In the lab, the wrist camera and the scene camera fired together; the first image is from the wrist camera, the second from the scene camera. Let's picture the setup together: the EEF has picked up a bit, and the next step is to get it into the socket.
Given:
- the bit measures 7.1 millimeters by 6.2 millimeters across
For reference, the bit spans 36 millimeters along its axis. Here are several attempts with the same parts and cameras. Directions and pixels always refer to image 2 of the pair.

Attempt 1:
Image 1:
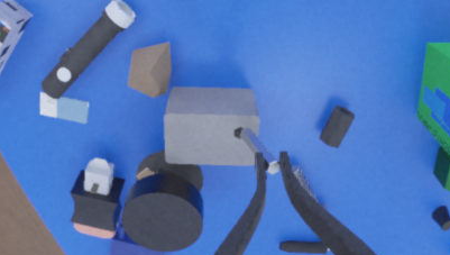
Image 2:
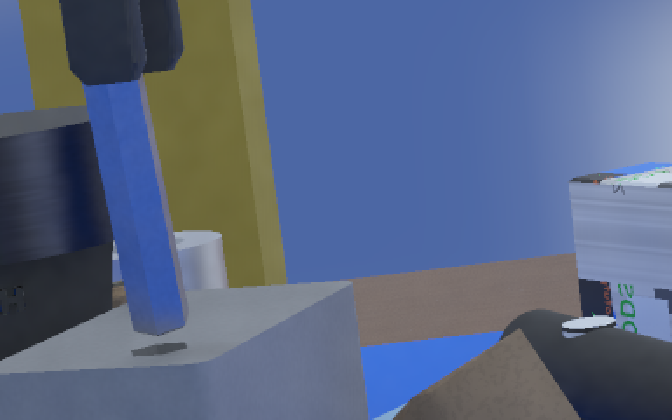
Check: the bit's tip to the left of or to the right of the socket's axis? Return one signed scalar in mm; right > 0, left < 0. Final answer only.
+0.7
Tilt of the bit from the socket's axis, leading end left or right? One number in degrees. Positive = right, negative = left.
+3
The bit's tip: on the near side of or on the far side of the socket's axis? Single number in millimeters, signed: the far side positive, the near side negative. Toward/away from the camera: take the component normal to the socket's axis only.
-3.4
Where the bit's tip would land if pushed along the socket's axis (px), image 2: [166, 353]
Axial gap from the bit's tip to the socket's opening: 3.5 mm

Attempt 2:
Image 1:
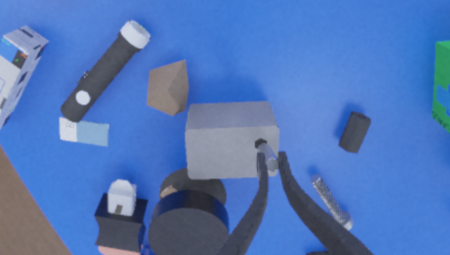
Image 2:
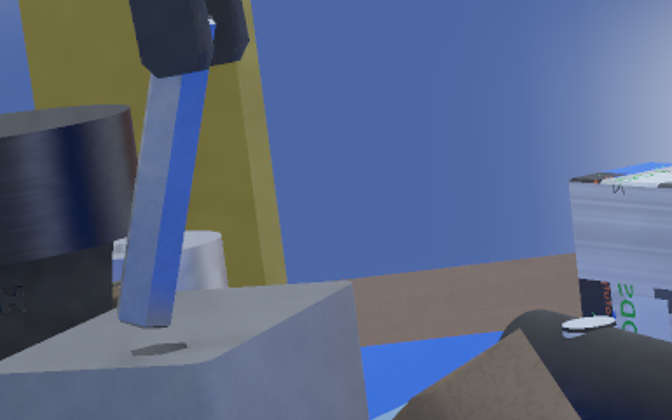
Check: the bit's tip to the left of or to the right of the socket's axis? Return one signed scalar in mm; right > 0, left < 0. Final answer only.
-1.4
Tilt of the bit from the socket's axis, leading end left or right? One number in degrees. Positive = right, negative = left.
-16
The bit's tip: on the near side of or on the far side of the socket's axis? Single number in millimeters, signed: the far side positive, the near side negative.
-0.7
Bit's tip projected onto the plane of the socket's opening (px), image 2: [147, 351]
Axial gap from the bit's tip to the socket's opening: 3.7 mm

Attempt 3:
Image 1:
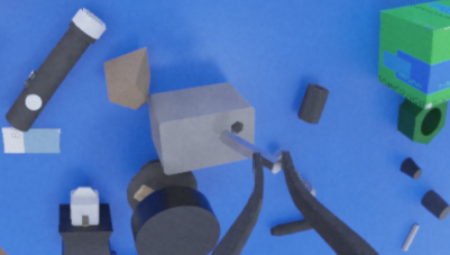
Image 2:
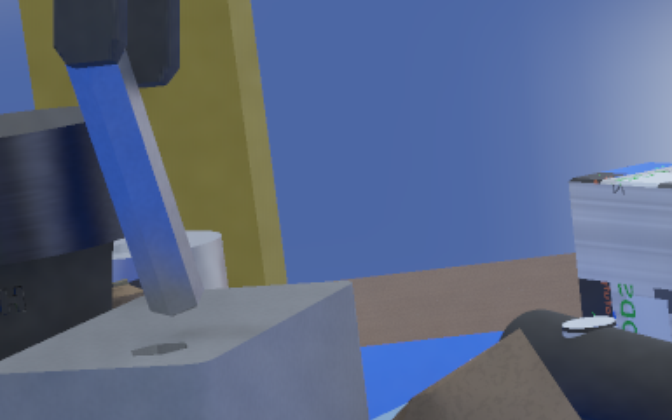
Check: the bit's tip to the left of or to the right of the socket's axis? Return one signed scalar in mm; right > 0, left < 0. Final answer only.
+3.0
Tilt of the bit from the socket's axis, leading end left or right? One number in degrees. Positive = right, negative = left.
+9
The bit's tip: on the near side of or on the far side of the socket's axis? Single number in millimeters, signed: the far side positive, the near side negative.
+8.1
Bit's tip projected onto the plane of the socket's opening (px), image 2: [182, 334]
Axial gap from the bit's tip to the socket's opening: 3.8 mm

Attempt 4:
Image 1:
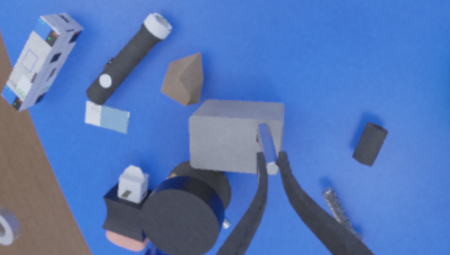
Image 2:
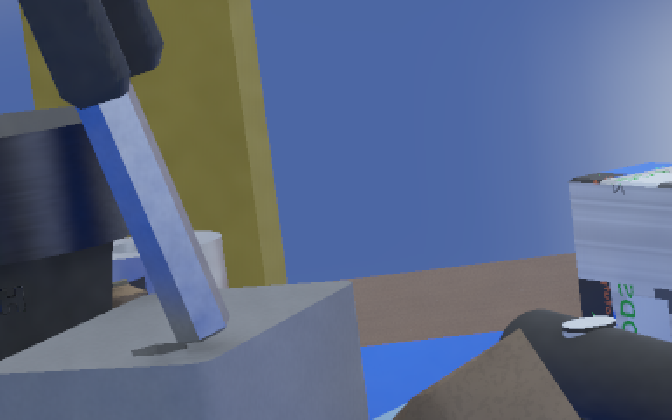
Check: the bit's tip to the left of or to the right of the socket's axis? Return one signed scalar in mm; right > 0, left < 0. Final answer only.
+5.6
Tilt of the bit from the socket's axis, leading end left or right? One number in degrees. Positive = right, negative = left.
+15
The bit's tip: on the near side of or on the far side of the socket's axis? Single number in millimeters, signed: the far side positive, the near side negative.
-3.1
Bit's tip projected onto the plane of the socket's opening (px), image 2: [207, 347]
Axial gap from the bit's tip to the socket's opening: 1.8 mm
